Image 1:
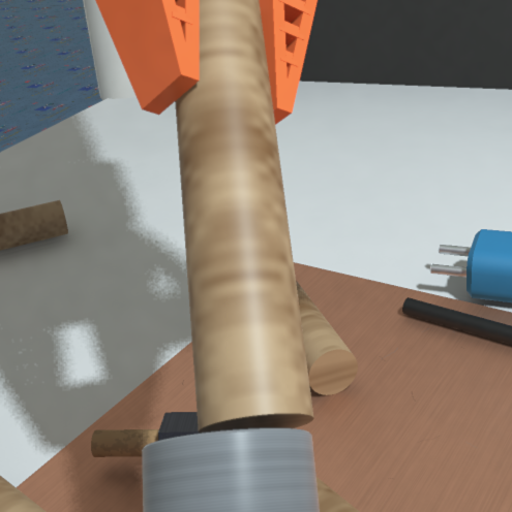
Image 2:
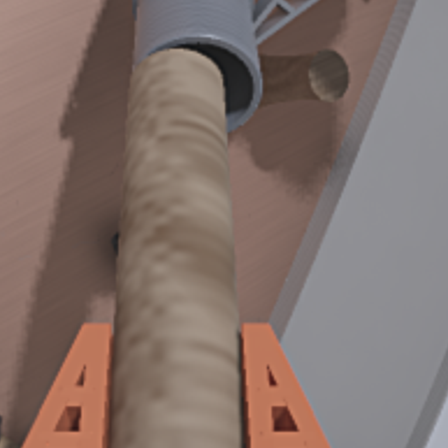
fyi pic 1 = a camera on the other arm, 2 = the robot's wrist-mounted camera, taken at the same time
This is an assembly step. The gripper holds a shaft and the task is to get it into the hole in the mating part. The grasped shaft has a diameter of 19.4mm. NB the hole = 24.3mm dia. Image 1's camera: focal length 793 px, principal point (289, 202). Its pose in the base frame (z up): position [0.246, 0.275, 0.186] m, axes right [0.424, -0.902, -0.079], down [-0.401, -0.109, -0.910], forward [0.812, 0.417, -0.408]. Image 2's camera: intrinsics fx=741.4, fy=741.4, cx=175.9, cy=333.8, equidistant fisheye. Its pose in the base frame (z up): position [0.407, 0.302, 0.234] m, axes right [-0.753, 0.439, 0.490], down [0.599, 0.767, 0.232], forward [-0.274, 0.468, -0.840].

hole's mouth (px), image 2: (196, 90)
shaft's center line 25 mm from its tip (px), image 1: (242, 285)

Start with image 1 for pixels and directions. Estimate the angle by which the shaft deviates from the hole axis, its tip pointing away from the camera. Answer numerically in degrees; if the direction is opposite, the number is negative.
-2

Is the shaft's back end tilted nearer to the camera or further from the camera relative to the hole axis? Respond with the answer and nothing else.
further
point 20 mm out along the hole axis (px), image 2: (199, 149)
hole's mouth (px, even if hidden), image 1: (227, 441)
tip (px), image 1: (256, 425)

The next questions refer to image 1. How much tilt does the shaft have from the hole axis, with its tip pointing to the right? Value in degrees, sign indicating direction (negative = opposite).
2

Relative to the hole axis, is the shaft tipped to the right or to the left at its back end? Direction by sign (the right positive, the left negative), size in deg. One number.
-2

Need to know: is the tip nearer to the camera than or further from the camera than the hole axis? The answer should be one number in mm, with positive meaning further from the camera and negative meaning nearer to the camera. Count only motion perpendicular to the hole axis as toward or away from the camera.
0.8
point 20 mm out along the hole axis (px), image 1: (220, 322)
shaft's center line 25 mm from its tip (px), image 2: (176, 169)
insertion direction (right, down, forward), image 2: [0.00, -0.81, 0.59]
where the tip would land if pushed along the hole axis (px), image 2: (176, 81)
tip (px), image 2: (176, 86)
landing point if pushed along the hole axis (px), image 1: (257, 438)
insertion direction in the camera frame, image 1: [0.09, 0.92, -0.39]
